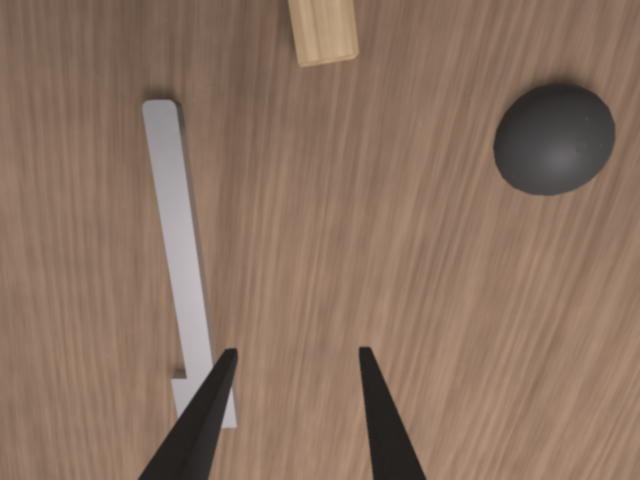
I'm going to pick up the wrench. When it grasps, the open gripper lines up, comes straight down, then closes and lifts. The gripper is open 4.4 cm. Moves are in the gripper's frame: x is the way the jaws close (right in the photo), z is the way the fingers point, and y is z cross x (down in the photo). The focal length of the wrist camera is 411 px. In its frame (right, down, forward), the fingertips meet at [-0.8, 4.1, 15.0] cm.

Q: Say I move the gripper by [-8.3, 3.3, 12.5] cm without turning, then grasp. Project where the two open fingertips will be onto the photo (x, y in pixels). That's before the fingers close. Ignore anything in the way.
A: [155, 288] and [220, 287]

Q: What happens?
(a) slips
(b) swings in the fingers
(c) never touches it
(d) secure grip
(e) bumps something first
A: d

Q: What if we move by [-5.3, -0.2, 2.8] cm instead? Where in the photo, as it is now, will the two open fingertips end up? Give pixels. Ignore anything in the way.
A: [126, 313] and [229, 312]

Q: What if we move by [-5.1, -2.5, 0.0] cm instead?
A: [84, 295] and [210, 293]

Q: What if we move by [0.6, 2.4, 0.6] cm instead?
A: [262, 397] and [373, 395]

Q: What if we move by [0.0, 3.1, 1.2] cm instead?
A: [249, 399] and [355, 398]

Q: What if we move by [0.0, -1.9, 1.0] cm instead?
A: [238, 294] and [356, 293]

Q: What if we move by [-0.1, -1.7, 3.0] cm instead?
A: [245, 276] and [349, 274]

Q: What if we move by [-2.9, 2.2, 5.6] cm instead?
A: [205, 326] and [291, 325]

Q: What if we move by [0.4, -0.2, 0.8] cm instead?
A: [253, 337] and [368, 335]
